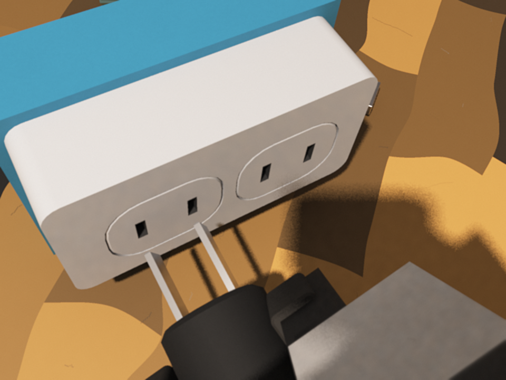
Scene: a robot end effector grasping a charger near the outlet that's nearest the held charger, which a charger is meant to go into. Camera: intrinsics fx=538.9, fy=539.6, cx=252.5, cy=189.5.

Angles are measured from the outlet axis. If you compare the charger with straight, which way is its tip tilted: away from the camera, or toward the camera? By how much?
Toward the camera, 8.3 degrees
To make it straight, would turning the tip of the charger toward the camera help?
No
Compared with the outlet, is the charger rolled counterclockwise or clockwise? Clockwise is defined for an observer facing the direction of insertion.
Counterclockwise
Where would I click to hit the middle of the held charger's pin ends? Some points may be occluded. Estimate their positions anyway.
(175, 239)
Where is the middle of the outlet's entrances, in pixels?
(167, 217)
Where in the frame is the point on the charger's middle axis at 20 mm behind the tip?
(216, 318)
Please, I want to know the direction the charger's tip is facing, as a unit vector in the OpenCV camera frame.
[-0.48, -0.83, 0.28]
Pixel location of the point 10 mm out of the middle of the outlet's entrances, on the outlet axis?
(187, 253)
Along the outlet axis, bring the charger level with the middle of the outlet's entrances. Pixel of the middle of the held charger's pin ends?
(165, 220)
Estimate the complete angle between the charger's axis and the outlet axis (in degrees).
8.4
